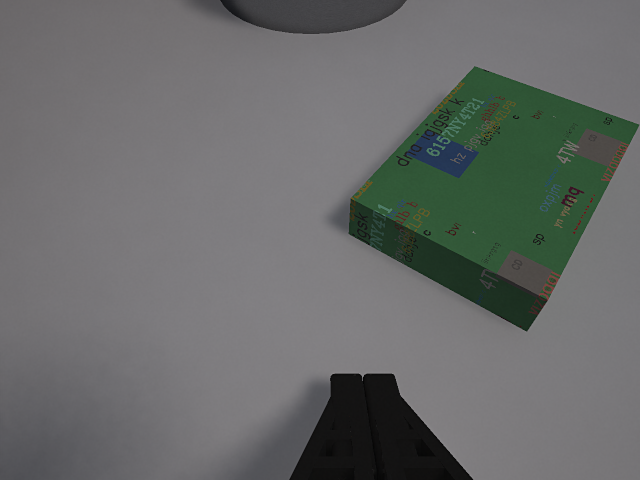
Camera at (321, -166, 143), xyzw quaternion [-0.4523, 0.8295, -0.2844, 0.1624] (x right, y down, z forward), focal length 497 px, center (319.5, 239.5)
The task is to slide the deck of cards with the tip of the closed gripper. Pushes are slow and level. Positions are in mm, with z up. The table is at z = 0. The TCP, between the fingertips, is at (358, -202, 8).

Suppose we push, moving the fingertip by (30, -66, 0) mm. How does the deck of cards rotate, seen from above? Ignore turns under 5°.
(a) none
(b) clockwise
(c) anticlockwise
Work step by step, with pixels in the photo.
The push goes from (362, 397) to (465, 227).
In the photo, it goes mostly up.
The center of mass is at (496, 178).
The push's line passes through the center of mass.
Pushing up, through the center of mass, slides it with almost no turn.
Answer: a
